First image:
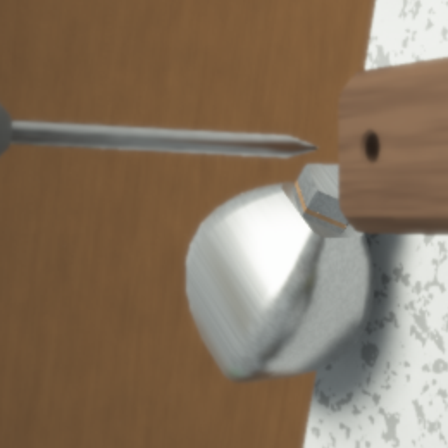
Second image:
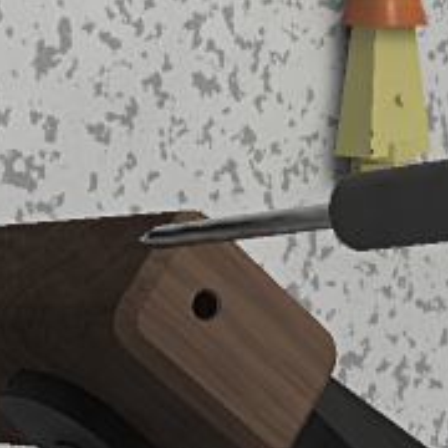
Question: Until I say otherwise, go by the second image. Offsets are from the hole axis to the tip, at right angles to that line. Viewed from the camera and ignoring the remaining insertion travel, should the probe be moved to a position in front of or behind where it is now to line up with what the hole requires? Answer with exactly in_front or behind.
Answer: behind
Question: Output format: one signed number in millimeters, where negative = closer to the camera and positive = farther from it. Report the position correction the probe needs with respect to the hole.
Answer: 7.2
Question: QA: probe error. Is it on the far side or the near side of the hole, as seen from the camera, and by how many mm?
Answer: Near side, 7.2 mm
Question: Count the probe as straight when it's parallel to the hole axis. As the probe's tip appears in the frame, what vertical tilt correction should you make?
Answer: Tip tilted up
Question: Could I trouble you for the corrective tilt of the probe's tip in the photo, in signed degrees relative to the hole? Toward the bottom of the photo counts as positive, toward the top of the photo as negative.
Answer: -2°
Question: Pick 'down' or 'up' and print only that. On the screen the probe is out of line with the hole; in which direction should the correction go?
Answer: down
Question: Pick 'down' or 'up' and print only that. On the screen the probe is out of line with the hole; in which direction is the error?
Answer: up
